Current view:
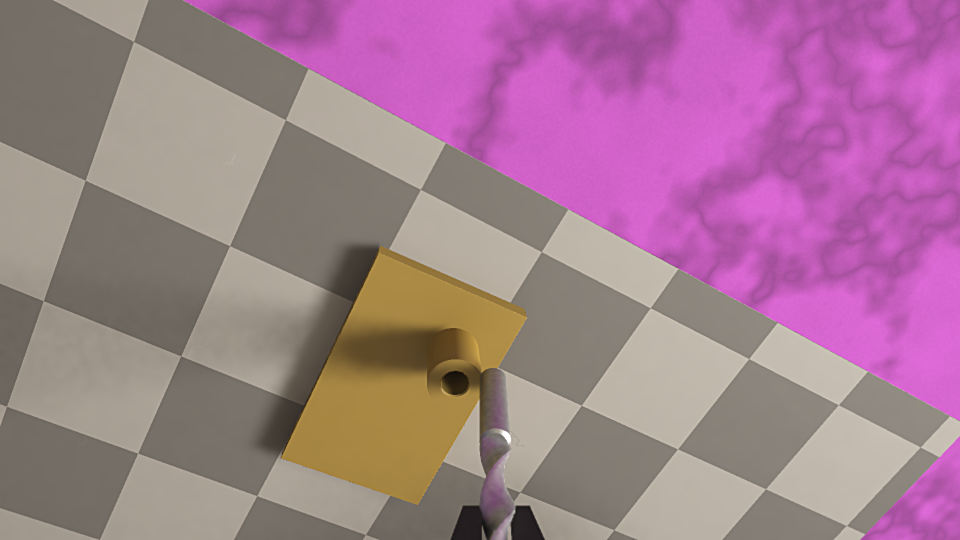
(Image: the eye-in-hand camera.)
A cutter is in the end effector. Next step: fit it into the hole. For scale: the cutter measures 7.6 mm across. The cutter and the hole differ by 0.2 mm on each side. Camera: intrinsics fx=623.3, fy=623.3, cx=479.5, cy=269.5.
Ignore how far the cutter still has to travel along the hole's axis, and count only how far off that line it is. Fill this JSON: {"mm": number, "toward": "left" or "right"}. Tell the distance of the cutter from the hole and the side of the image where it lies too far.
{"mm": 10.9, "toward": "right"}

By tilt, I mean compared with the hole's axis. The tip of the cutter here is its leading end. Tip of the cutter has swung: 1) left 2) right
2

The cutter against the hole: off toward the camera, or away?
toward the camera

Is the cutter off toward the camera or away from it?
toward

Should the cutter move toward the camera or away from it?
away
